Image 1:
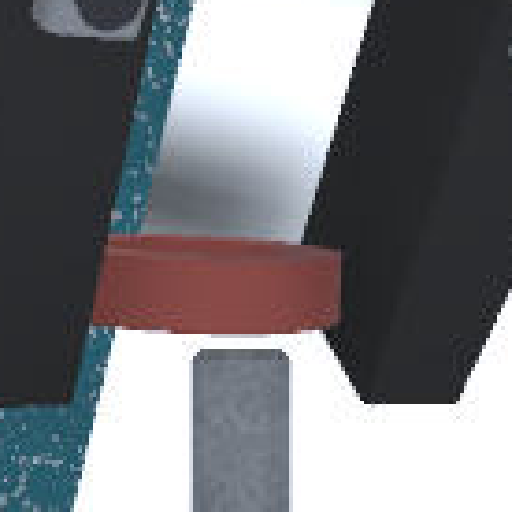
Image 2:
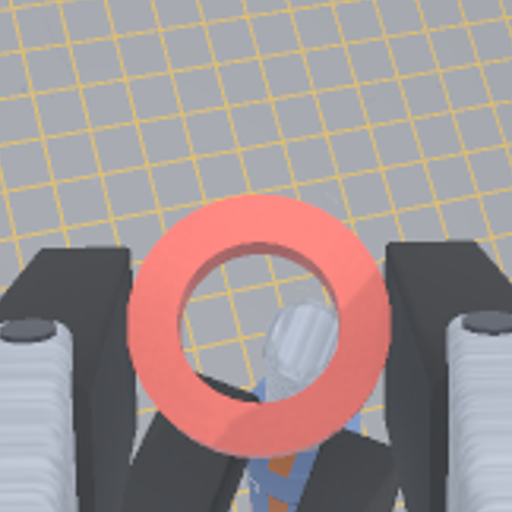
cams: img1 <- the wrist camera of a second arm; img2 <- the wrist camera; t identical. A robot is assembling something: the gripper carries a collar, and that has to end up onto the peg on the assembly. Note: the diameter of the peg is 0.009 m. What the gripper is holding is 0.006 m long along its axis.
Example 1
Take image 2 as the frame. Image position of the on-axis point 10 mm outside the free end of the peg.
(308, 307)
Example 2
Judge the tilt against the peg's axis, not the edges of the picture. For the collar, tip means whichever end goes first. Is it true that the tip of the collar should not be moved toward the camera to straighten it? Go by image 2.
No
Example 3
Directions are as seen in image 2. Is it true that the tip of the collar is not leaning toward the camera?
Yes
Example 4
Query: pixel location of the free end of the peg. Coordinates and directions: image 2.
(307, 337)
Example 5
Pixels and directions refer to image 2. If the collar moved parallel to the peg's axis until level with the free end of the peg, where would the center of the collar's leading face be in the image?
(260, 339)
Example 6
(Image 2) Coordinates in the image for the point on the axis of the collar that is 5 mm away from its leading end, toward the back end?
(259, 322)
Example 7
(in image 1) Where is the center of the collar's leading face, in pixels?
(189, 314)
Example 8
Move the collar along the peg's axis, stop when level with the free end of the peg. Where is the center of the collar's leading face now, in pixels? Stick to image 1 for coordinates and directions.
(189, 348)
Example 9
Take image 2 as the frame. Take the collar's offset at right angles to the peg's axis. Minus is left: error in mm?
-4.9 mm
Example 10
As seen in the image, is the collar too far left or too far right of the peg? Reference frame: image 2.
Too far left
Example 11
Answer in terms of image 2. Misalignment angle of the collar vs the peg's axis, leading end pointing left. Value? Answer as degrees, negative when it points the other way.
0
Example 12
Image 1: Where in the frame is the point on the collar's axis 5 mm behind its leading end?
(192, 257)
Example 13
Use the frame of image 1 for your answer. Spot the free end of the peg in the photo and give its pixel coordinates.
(241, 348)
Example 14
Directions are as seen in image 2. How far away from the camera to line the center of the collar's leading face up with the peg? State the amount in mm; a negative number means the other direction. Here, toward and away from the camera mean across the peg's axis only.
0.2
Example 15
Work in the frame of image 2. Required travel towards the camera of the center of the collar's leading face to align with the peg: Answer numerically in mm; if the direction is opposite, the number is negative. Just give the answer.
-0.2
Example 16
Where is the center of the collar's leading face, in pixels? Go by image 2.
(259, 330)
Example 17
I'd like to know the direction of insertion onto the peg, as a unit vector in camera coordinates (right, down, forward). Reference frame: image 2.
[0.01, 0.39, 0.92]
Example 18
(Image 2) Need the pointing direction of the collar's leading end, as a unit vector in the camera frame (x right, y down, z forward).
[0.01, 0.25, 0.97]
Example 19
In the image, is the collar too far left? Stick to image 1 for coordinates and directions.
Yes
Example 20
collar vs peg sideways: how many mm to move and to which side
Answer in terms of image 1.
4.5 mm, right
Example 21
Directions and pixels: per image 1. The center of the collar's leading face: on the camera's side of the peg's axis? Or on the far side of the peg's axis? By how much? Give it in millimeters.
camera's side, 1.9 mm
